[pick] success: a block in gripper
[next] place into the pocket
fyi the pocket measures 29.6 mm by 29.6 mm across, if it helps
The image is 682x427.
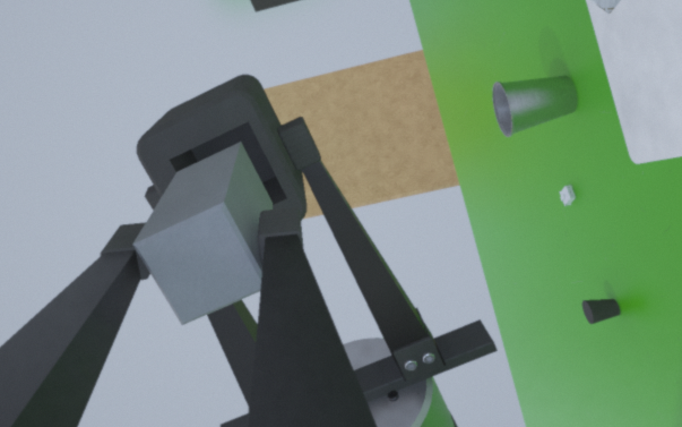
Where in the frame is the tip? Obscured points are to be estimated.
[225, 187]

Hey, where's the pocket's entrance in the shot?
[228, 179]

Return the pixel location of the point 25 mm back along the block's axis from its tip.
[217, 214]

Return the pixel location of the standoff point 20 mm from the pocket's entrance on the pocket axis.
[223, 199]

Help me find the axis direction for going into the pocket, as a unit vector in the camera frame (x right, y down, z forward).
[-0.01, -0.28, 0.96]

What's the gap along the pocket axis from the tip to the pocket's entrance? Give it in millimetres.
8.0 mm

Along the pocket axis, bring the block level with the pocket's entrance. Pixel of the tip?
[227, 179]

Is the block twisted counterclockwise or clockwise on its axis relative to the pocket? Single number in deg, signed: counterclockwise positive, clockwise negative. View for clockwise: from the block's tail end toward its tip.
0

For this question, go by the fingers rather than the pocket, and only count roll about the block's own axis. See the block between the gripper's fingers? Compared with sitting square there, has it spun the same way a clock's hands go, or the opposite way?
It has spun the opposite way to a clock's hands, by 20°.

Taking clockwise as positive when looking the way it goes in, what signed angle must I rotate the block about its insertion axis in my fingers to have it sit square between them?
20°

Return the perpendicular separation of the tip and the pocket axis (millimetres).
0.4

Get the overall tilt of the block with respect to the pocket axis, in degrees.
0
